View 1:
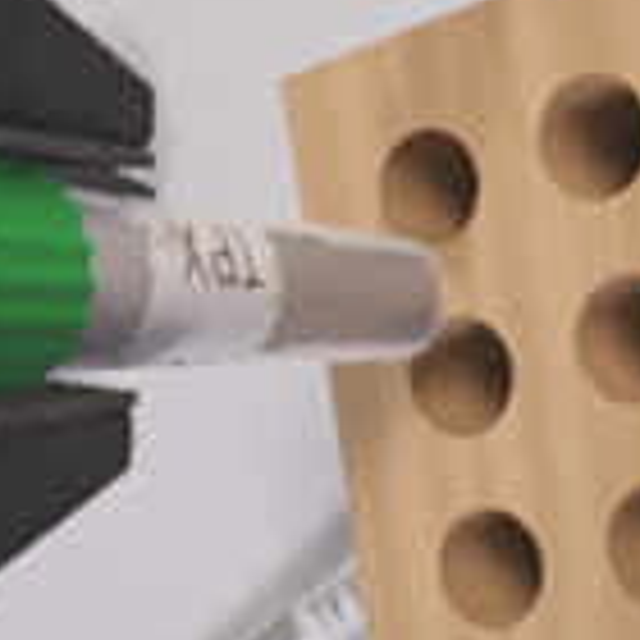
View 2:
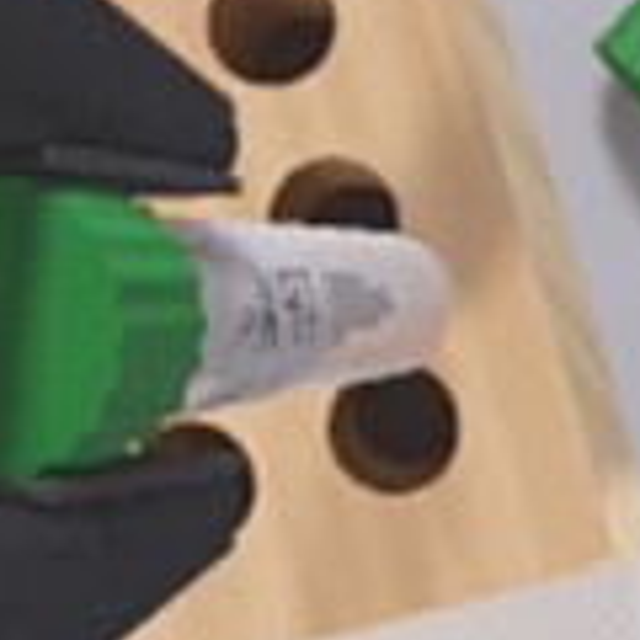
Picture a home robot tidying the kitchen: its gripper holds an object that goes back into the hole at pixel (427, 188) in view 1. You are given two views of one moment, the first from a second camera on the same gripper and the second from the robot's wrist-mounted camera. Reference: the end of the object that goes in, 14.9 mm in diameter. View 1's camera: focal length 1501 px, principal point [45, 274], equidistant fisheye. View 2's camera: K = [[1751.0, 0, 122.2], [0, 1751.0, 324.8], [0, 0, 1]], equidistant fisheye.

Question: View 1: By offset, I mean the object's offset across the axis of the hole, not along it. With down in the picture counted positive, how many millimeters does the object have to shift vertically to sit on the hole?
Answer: -14 mm
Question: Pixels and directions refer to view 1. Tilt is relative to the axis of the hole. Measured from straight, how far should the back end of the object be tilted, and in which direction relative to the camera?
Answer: 11°, away from the camera
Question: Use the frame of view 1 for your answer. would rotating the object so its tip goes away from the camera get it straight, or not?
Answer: no
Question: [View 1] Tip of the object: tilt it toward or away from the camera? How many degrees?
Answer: Toward, 11°
